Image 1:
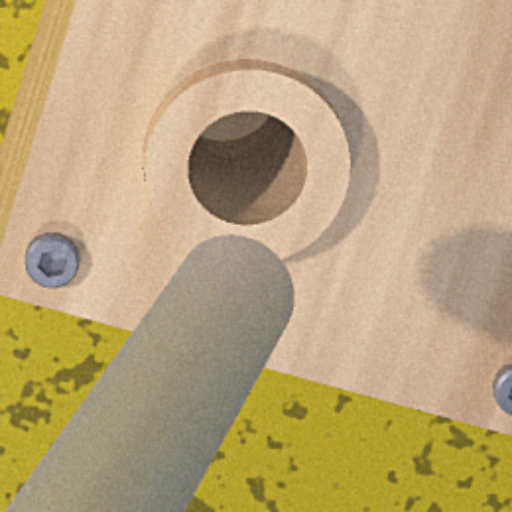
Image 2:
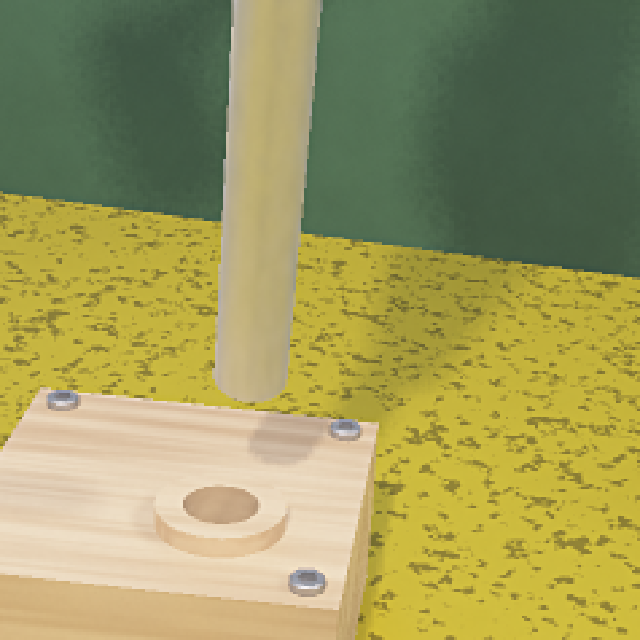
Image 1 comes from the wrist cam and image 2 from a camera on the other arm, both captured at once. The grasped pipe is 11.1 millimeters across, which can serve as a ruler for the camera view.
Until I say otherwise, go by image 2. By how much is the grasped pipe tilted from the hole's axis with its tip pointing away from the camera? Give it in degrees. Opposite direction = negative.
18

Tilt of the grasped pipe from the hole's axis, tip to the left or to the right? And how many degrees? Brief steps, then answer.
Tip at (250, 376)
50 mm back along its center line: (270, 105)
If it were straight, that would be at (264, 56)
The difference has a component of 6.8 px to the right
At about 7.36 px/mm, that's 6.8 / 7.36 = 0.9 mm
Its tail end leans asin(0.9 / 50) = 1° that way, so its tip points to the left
Final answer: 1 degree left

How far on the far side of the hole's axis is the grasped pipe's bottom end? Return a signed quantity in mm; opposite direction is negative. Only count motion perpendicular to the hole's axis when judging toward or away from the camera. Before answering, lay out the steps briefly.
Image 2: tip at (250, 376), hole at (221, 504)
Image 1: tip at (235, 292), hole at (247, 168)
Let g be the gap along the axis, d the offset away from image 2's camera, and s the offset to the right in image 2
s ≈ 3.8 mm
In image 2 it looks 19.6 mm out along the axis: 0.87 g + 0.5 d = 19.6
In image 1 it looks -4.3 mm across the axis (right is positive): 0.91 d - 0.41 s = -4.3
Solving: g = 24.3 mm, d = -3.0 mm
Final answer: -3.0

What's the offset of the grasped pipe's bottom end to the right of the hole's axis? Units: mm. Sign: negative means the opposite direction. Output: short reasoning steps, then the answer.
Tip at (250, 376), hole at (221, 504)
Gap along the axis ≈ 24.3 mm
Pushed straight in, it lands at (244, 514)
Its miss has a component of 24.1 px to the right
Scale that way ≈ 6.31 px/mm
Offset = 24.1 / 6.31 = 3.8 mm
Final answer: 3.8
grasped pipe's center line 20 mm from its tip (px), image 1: (183, 374)
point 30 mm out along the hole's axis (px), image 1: (280, 281)
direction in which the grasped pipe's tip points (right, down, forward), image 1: [0.31, -0.16, 0.94]
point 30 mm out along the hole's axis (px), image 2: (227, 334)
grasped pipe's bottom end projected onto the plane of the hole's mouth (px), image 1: (213, 199)

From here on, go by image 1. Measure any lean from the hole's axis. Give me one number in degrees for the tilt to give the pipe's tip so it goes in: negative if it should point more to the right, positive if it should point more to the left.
+17°

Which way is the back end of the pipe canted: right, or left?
It's canted left.
